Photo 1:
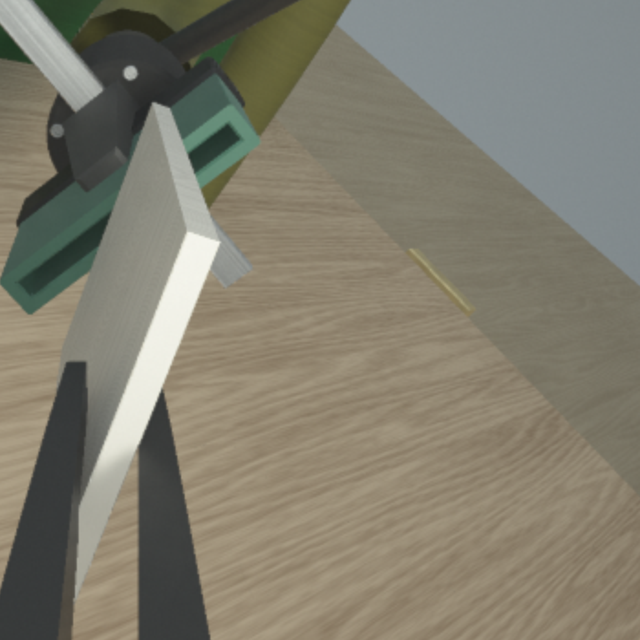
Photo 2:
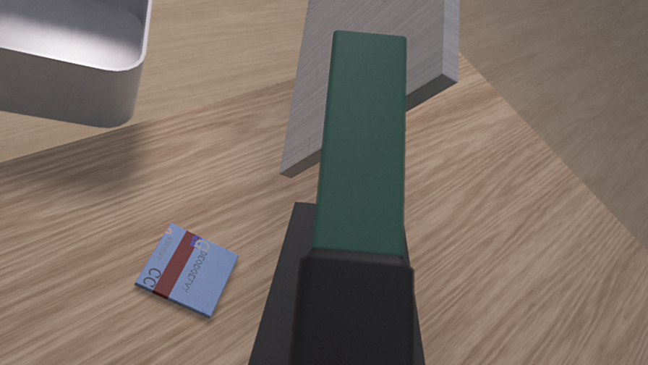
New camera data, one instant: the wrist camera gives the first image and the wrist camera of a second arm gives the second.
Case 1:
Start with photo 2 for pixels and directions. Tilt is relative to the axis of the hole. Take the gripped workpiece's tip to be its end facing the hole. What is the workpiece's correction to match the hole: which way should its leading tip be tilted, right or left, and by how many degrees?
Right, 2 degrees
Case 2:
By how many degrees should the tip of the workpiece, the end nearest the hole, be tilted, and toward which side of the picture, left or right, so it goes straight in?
2° to the right
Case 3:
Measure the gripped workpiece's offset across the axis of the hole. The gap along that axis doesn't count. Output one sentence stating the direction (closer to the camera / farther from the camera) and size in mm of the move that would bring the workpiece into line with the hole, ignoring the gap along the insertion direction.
Move it 4.2 mm closer to the camera.
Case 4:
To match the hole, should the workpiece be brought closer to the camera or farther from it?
Closer
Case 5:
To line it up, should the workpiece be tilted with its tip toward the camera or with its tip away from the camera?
Tilt it 3° with its tip toward the camera.
